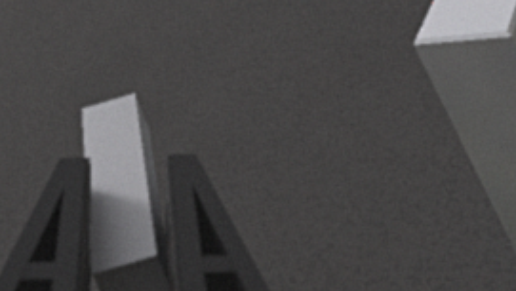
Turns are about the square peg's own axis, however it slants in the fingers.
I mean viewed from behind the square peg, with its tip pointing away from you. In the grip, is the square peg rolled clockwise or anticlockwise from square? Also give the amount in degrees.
16° anticlockwise
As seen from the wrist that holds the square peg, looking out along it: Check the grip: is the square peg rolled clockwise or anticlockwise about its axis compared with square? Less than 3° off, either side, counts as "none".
anticlockwise
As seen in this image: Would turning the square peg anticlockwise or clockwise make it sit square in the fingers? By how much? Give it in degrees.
16° clockwise
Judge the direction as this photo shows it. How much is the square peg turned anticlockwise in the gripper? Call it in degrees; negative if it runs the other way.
+16
